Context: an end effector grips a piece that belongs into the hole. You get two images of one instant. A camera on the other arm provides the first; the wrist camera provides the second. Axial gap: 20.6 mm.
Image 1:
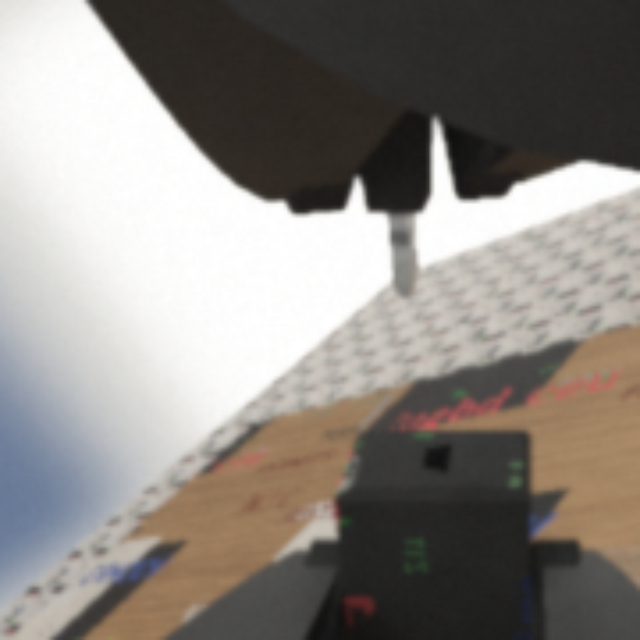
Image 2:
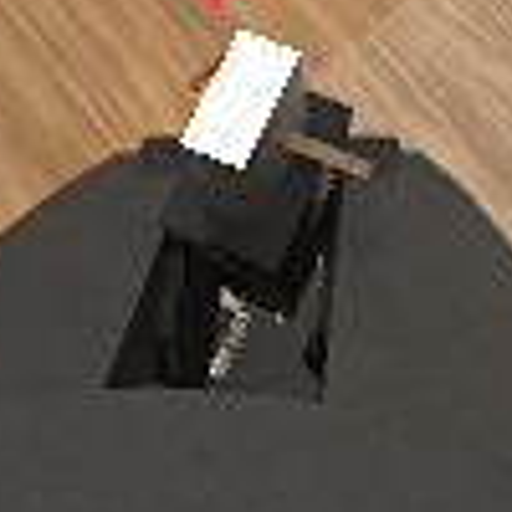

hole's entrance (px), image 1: [436, 457]
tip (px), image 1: [406, 292]
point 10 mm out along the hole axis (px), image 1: [432, 380]
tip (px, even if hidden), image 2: [288, 297]
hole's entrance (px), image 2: [321, 345]
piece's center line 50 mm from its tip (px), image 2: [242, 102]
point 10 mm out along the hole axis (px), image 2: [316, 322]
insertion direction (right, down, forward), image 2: [-0.01, 0.35, 0.94]
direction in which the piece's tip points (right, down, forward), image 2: [-0.01, 0.35, 0.94]
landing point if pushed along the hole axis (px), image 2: [300, 346]
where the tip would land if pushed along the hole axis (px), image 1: [418, 461]

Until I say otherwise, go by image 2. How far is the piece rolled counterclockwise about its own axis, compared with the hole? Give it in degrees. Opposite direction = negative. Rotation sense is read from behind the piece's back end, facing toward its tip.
-1

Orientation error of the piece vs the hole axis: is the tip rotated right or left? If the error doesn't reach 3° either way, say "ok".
ok
